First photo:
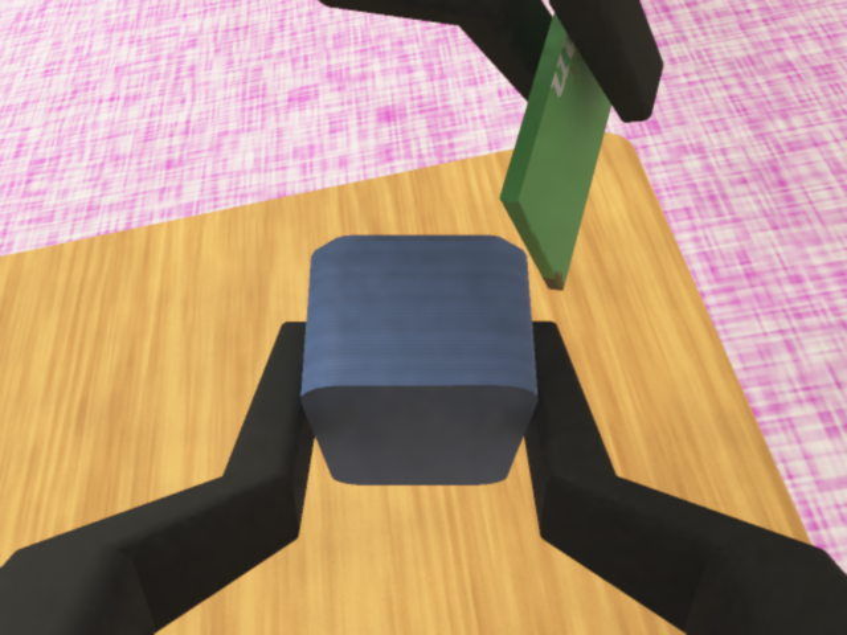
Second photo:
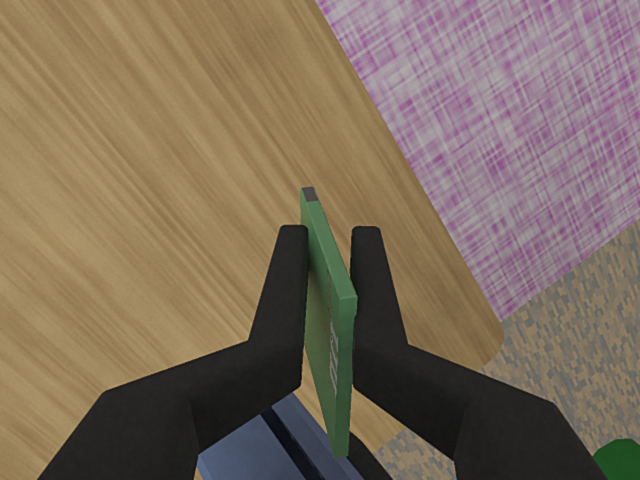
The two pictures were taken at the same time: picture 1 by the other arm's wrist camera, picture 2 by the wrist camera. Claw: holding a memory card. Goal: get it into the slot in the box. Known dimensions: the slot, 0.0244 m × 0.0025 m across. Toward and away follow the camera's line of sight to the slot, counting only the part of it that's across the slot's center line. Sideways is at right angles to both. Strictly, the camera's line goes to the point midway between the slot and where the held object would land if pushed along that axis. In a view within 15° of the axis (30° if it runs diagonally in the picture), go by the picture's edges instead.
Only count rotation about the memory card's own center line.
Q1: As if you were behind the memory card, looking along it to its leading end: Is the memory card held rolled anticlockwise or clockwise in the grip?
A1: Anticlockwise

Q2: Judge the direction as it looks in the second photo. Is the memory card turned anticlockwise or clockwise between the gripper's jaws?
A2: Anticlockwise

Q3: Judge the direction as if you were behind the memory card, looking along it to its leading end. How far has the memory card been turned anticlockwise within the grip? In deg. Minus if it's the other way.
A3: 14

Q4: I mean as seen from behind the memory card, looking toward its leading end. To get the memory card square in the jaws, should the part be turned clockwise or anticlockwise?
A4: Clockwise
